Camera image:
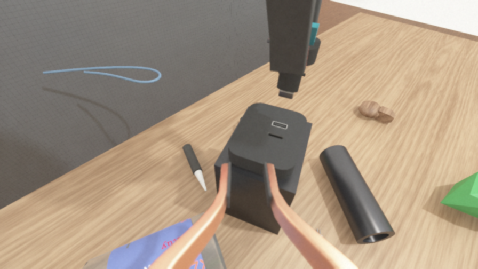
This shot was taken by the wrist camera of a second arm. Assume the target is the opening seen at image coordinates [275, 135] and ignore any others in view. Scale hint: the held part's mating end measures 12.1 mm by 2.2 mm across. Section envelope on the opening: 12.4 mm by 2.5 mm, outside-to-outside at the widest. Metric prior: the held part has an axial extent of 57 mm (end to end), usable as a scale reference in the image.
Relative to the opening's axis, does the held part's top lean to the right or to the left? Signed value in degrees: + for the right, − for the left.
0

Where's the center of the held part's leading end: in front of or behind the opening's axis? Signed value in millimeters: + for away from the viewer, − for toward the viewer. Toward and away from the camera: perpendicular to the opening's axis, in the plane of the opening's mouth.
21.0

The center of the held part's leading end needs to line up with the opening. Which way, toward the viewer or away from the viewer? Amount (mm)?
Toward, 21.0 mm

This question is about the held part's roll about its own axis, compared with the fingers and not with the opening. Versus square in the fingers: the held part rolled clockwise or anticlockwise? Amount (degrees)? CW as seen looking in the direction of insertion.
0 degrees

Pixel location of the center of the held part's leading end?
[285, 97]

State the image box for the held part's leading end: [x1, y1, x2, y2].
[278, 94, 292, 99]

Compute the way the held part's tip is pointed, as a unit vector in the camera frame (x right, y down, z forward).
[-0.02, 0.69, 0.73]

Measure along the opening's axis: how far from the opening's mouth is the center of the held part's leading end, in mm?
24.9 mm

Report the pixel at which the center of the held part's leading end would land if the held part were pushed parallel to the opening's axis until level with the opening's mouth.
[280, 119]

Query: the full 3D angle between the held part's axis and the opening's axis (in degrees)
0 degrees
